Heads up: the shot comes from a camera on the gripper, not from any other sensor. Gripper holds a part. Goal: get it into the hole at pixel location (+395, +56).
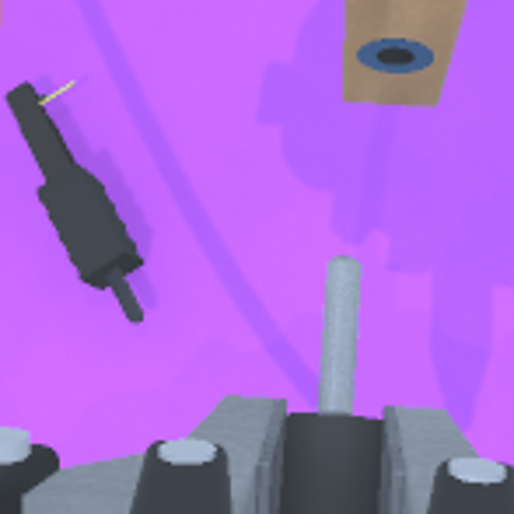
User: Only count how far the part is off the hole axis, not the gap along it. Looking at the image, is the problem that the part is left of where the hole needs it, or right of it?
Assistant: It's left of it.

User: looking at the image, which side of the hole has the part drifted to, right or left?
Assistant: left

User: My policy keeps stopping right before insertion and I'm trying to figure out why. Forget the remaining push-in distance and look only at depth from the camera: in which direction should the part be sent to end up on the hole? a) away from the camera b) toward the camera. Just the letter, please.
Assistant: b

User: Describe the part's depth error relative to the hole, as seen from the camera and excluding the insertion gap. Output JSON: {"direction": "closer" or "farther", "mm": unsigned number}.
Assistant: {"direction": "farther", "mm": 8.1}

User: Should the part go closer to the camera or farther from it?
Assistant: Closer
